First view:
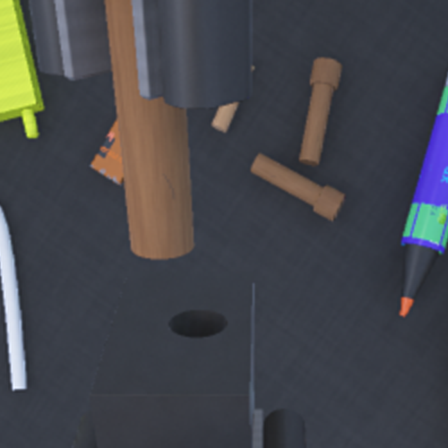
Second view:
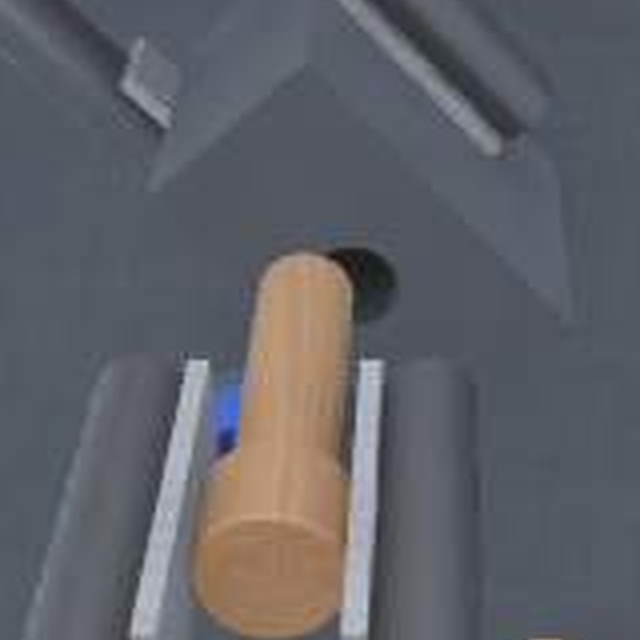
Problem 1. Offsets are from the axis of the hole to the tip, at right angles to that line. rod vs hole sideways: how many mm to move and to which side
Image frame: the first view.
4.6 mm, right
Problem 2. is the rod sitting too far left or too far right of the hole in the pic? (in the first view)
too far left
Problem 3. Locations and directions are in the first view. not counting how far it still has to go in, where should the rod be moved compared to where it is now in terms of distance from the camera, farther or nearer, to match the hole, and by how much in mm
farther, 8.7 mm
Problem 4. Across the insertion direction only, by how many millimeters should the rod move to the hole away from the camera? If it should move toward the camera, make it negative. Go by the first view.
+8.7 mm
